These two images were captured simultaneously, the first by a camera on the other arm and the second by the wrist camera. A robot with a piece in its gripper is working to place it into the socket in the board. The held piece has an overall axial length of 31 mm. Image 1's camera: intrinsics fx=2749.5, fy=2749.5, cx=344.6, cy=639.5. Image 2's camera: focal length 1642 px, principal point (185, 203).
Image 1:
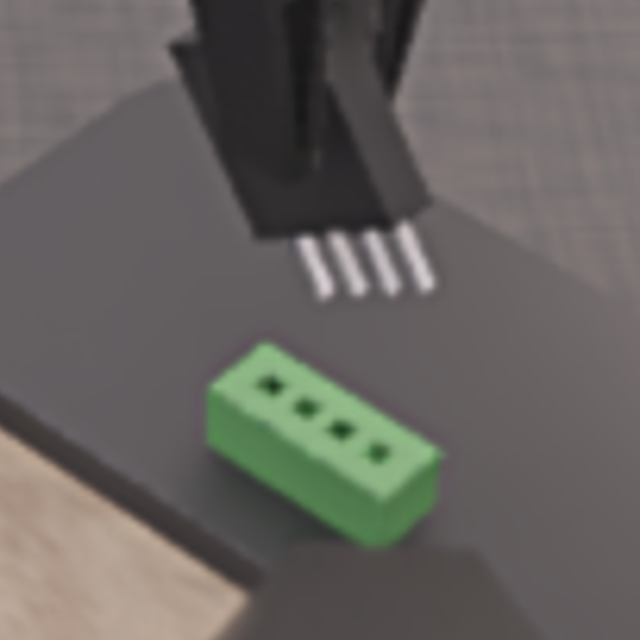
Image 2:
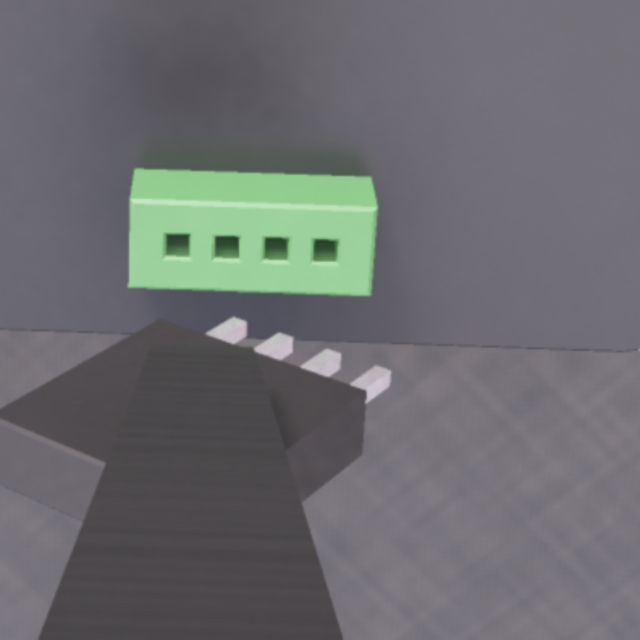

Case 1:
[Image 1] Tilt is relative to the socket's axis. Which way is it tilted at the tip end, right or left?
right
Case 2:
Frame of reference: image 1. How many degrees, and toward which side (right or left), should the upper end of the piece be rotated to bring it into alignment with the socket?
27.9° to the right
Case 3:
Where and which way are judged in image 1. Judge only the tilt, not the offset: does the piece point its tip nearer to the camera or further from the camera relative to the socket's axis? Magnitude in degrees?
Nearer, 21.8 degrees
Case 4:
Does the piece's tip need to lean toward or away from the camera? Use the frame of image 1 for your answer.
It needs to lean away from the camera.
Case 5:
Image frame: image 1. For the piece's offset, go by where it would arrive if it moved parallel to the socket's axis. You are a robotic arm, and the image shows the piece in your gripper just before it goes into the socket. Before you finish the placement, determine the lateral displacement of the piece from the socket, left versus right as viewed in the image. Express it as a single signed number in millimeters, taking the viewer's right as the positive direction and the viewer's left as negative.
+4.0 mm
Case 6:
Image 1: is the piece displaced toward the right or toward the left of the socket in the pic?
toward the right
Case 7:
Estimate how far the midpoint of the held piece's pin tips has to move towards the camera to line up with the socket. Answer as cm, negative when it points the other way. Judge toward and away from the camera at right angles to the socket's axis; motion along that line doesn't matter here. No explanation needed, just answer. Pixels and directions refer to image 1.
-0.29
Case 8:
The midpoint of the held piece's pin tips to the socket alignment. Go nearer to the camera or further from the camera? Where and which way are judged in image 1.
Further
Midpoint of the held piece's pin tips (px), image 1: (373, 291)
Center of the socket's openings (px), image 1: (324, 418)
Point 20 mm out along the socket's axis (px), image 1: (335, 285)
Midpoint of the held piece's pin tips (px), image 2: (309, 350)
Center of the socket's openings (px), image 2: (251, 249)
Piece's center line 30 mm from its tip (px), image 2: (99, 489)
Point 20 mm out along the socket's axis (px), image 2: (254, 335)
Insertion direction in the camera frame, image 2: [0.03, -0.37, 0.93]
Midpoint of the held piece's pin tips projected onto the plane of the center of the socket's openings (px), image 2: (299, 251)
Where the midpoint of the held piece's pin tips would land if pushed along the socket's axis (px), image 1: (358, 440)
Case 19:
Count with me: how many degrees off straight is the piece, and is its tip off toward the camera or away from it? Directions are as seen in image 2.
4.1 degrees, away from the camera.
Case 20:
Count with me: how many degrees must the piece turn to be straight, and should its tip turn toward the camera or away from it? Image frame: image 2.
4.1 degrees, toward the camera.
